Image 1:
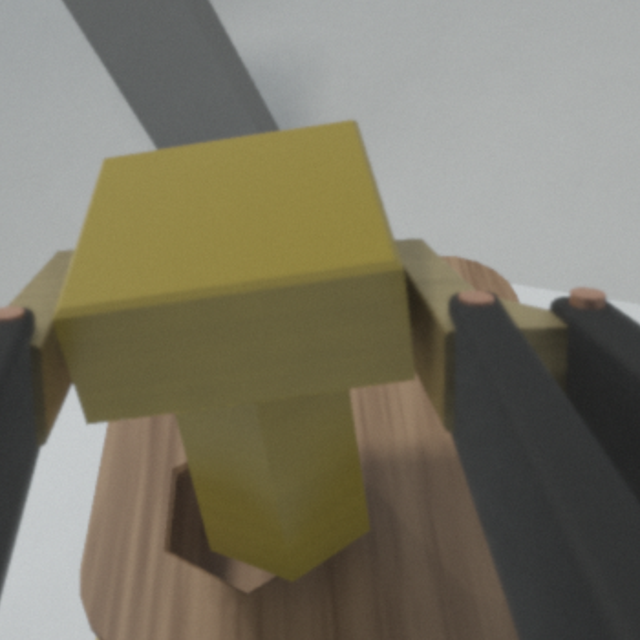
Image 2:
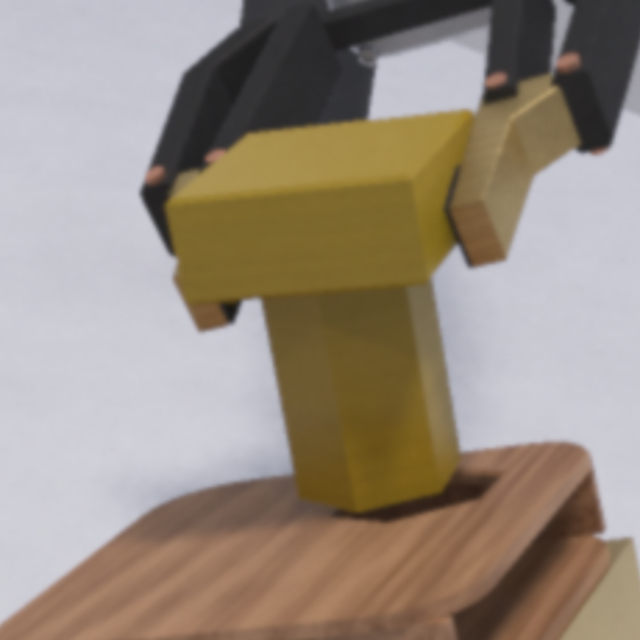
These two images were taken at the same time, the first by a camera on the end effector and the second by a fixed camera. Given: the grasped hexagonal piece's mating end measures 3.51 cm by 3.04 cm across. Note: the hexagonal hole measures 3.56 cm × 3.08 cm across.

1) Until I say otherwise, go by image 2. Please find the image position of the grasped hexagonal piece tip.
[380, 478]

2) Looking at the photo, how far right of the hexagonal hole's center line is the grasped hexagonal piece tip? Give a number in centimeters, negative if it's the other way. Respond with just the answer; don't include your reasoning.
-0.7

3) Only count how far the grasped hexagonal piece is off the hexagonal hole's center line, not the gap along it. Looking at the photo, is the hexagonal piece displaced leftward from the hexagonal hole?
Yes

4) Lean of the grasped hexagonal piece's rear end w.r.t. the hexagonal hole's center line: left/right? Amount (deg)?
right, 3°

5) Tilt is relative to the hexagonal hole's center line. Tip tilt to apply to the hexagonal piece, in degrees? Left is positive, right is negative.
-3°

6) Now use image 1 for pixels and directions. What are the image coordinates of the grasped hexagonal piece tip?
[287, 502]

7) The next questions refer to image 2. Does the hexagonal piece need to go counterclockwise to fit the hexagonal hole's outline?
No

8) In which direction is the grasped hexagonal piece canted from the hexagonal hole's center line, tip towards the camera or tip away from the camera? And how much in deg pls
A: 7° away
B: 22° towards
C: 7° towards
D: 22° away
A

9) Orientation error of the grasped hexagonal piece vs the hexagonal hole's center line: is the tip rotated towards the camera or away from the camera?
away

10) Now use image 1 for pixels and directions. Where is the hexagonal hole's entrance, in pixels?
[247, 505]

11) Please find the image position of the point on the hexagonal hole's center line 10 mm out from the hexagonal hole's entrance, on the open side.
[243, 473]

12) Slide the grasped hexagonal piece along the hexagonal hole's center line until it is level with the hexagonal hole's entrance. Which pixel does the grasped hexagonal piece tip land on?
[288, 513]

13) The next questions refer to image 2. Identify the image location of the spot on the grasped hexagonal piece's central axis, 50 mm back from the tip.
[339, 247]

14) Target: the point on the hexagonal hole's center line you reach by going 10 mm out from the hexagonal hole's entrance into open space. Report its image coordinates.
[407, 447]

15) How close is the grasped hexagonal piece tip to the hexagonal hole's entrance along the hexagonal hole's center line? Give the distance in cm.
0.4 cm

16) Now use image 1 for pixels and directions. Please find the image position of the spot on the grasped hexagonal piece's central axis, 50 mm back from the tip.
[246, 297]

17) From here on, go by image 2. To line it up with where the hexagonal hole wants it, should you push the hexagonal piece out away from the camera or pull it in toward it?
Pull in

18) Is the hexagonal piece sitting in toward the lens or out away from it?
out

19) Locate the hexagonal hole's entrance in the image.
[417, 494]

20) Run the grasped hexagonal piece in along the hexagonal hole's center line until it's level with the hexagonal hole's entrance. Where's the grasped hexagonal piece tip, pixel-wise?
[384, 495]
